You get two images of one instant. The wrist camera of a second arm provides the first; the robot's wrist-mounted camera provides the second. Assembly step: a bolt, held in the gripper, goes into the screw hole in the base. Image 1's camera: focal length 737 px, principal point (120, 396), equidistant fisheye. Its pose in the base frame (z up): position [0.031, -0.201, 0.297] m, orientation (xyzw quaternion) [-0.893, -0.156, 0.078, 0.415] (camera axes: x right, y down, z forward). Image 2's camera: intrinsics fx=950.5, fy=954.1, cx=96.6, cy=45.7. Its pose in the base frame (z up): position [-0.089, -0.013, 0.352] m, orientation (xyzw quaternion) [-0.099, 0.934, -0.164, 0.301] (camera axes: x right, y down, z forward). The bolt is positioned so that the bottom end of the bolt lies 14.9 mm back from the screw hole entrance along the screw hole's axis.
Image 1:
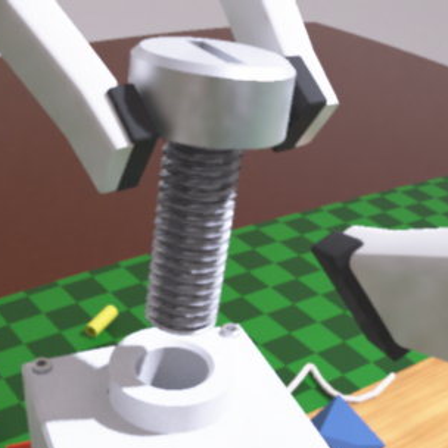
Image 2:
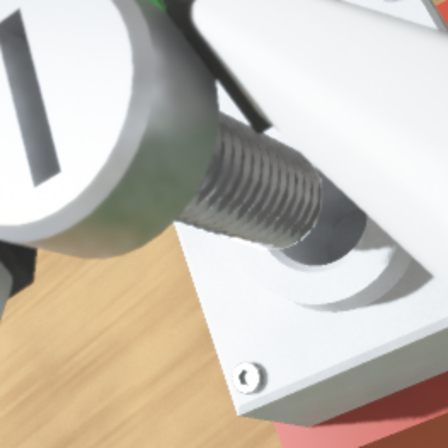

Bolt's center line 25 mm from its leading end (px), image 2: (209, 170)
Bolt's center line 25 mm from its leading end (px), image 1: (191, 235)
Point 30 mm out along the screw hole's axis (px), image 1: (176, 271)
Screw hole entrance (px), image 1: (172, 363)

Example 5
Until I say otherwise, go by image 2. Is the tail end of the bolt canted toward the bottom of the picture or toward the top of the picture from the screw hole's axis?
Down

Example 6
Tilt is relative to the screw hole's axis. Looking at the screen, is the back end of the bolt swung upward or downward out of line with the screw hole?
downward
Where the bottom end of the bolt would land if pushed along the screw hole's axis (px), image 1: (178, 361)
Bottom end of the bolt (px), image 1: (180, 318)
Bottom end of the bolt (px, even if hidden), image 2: (277, 198)

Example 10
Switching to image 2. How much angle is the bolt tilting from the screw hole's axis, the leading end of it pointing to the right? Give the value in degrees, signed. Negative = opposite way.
5

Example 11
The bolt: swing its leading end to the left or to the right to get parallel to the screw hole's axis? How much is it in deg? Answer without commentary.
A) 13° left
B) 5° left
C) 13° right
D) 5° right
B
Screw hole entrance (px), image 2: (313, 211)
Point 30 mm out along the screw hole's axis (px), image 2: (252, 171)

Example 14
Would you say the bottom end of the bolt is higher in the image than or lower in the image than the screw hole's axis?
Lower

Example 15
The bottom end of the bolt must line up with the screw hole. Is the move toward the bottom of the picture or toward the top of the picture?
Up

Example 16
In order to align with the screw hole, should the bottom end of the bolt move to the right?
Yes

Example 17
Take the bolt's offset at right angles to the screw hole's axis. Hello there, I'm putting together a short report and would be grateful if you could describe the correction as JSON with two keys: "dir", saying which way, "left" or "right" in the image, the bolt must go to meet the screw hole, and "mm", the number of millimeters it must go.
{"dir": "right", "mm": 1.7}
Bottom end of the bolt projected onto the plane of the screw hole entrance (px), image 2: (305, 216)

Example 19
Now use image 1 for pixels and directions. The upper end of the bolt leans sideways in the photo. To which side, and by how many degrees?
Right, 4°

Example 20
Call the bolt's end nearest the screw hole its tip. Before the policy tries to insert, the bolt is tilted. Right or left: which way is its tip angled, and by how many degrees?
Left, 4 degrees

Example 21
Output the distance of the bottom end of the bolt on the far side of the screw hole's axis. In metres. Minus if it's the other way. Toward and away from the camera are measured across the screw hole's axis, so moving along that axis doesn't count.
0.0009

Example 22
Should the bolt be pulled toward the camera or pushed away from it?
pulled
